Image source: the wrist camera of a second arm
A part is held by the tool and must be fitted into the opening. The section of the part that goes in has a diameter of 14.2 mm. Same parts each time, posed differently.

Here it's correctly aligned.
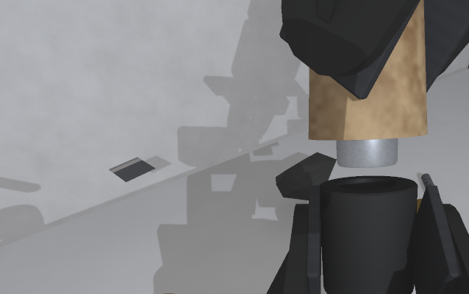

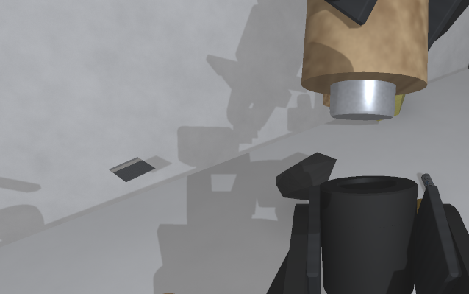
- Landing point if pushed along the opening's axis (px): [362, 185]

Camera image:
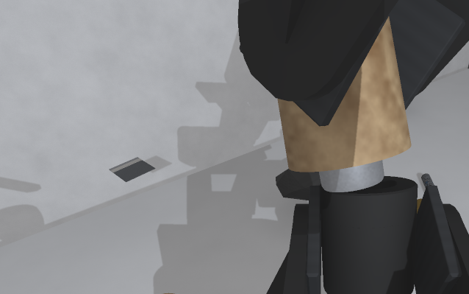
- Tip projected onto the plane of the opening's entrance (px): [353, 187]
